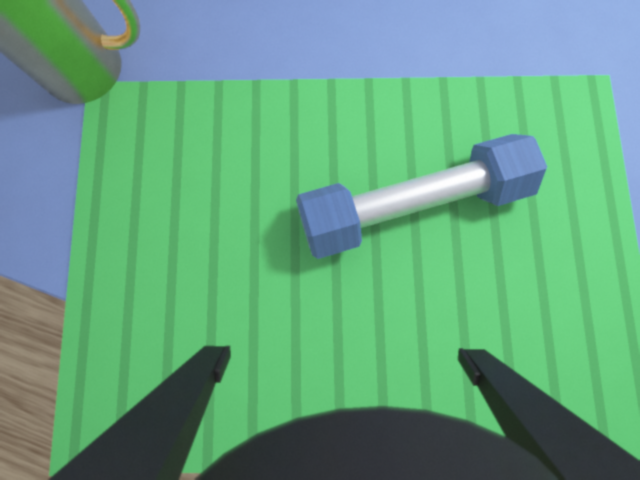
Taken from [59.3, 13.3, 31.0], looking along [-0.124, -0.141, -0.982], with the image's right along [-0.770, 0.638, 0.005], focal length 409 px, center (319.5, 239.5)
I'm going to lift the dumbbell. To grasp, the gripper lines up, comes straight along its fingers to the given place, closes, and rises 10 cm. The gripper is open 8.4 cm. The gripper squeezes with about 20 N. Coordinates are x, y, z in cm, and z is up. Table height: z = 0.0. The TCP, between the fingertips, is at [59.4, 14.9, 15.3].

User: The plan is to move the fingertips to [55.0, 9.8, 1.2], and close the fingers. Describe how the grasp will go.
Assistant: It slips out of the fingers as they lift.

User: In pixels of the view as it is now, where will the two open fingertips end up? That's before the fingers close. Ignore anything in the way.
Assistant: [275, 241] and [389, 243]

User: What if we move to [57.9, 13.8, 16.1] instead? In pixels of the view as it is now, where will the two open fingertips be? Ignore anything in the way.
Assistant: [240, 299] and [472, 302]

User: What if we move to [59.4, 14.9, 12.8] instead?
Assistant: [243, 346] and [438, 348]

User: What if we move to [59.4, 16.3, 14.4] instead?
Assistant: [257, 377] and [474, 379]

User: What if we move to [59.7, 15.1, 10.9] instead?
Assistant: [246, 351] and [423, 353]

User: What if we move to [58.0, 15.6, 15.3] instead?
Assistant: [271, 340] and [496, 343]

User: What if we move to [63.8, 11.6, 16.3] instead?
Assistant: [63, 360] and [307, 363]

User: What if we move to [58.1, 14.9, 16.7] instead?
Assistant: [251, 330] and [497, 333]

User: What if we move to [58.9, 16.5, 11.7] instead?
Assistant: [278, 365] and [463, 368]
